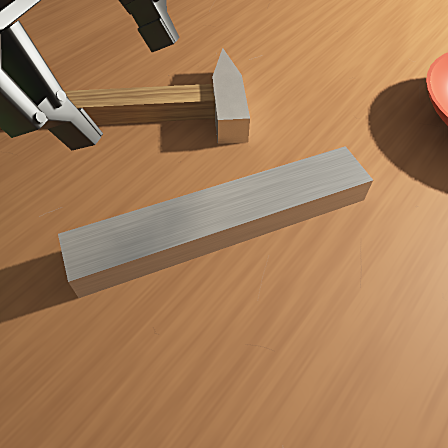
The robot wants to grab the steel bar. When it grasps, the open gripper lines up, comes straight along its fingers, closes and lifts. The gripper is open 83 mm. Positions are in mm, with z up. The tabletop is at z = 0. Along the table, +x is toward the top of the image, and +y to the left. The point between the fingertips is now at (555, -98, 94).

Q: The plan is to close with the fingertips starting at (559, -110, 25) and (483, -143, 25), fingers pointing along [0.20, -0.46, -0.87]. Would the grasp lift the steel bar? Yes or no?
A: No
